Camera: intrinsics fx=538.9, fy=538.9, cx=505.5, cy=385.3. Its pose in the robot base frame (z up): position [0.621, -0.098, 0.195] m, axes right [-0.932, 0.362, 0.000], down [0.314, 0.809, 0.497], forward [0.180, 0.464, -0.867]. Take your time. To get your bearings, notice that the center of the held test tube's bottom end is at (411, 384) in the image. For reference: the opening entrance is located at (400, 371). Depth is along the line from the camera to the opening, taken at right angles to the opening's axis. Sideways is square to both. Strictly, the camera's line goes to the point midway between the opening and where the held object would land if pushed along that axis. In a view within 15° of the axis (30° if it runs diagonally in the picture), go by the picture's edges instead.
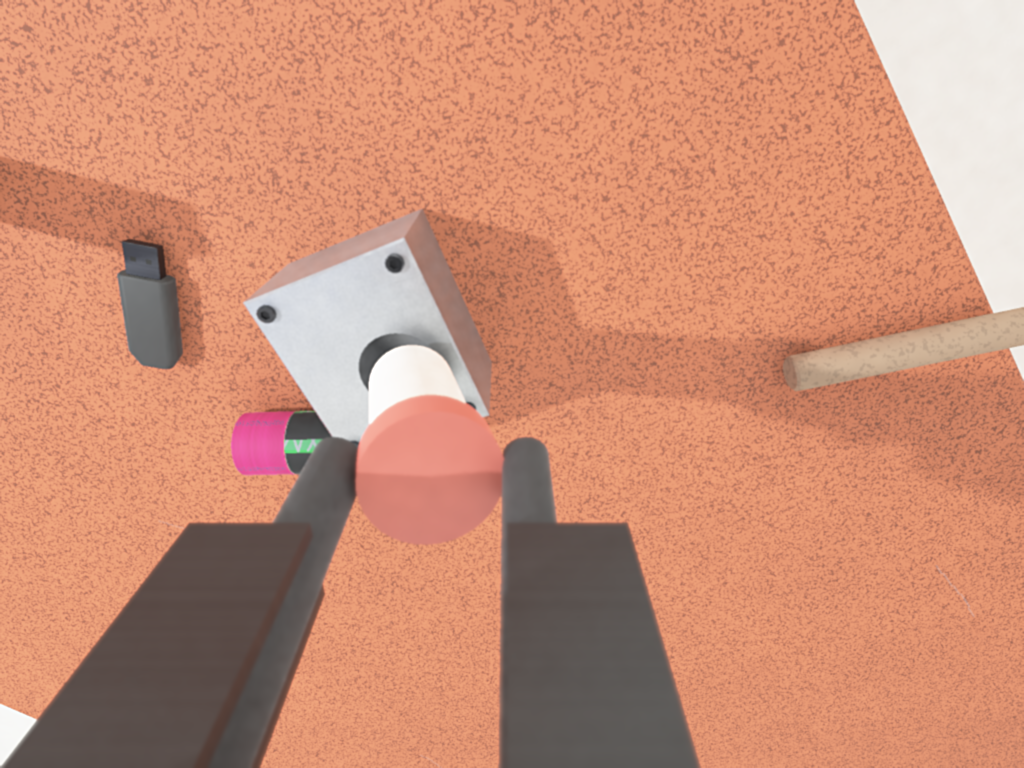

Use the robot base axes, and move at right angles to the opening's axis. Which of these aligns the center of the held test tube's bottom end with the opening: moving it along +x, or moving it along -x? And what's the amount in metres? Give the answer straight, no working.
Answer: 0.004 m +x
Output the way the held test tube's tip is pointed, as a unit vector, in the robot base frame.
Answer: [0.28, 0.08, -0.96]
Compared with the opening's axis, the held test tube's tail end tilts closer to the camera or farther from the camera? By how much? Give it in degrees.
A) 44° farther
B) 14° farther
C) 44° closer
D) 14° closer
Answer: D
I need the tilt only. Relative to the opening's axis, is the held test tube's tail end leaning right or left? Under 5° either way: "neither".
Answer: Right
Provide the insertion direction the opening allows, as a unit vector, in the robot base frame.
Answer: [0.00, 0.00, -1.00]
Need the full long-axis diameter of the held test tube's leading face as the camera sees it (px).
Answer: 75
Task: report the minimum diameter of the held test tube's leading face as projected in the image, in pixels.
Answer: 69
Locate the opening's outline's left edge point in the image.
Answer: (359, 358)
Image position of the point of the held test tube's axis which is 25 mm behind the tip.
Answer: (418, 413)
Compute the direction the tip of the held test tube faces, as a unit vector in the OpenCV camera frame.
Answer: [-0.23, -0.32, 0.92]
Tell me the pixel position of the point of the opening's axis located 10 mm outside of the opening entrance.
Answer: (394, 386)
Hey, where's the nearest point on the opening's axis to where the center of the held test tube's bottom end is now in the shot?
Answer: (396, 383)
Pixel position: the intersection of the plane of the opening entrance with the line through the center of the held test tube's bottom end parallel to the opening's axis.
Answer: (415, 372)
